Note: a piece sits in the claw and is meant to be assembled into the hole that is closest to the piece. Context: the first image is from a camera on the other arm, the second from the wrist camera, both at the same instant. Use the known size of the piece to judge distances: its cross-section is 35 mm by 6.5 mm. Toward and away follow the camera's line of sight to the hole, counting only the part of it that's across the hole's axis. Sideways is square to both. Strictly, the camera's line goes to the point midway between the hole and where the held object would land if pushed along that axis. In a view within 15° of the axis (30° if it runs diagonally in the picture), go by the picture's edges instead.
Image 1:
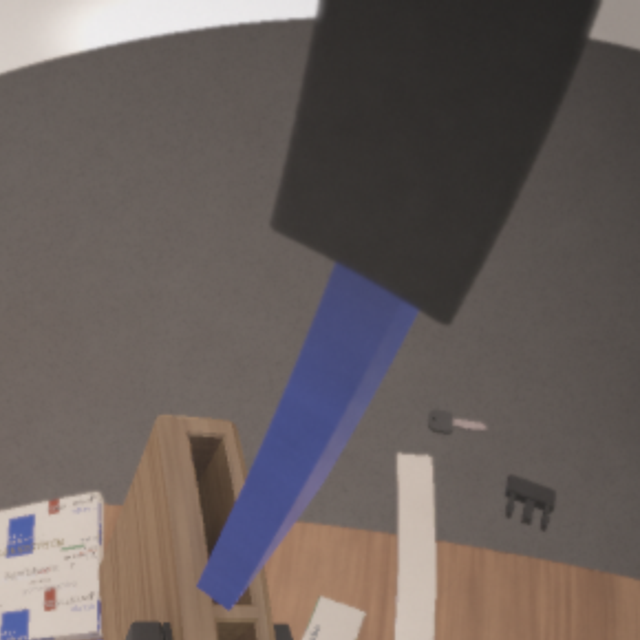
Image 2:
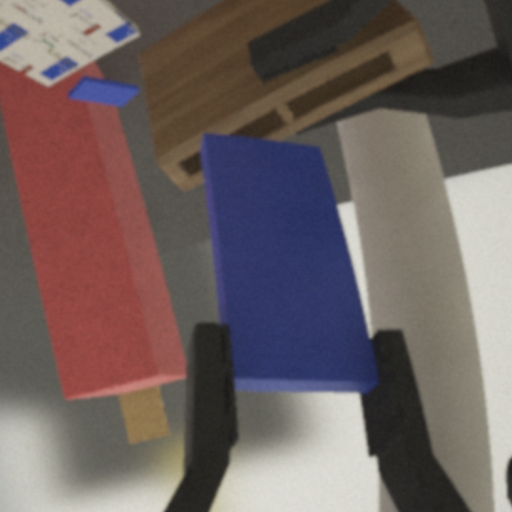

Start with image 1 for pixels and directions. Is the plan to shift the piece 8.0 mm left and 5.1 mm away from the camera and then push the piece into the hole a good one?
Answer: Not yet. Tilt the piece's back end 6.2° right and 2.4° toward the camera, pivoting on its leading end. Roll it 42.0° counterclockwise, as seen from its back end. Then make that move, and slide it straight in.

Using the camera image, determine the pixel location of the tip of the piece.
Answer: [265, 530]

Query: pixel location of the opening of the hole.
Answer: [221, 513]

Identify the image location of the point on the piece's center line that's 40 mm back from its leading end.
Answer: [358, 353]

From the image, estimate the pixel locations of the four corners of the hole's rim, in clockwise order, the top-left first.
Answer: [189, 433], [224, 436], [253, 603], [215, 602]

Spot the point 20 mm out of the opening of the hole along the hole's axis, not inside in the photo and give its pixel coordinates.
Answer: [260, 454]

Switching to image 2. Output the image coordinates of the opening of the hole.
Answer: [231, 144]

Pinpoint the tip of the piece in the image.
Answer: [260, 146]

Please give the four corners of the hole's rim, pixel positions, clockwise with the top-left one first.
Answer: [178, 164], [276, 109], [286, 125], [190, 178]

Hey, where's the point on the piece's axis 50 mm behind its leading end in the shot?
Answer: [290, 292]

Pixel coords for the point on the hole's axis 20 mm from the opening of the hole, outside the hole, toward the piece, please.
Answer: [244, 186]

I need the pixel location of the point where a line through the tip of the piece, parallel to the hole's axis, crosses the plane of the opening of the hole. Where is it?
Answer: [252, 125]

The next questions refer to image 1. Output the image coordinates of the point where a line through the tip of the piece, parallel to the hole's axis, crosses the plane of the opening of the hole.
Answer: [242, 558]

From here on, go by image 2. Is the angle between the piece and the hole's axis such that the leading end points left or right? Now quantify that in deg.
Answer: right, 4.8°

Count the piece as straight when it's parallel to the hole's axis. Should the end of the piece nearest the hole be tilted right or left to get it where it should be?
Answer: left
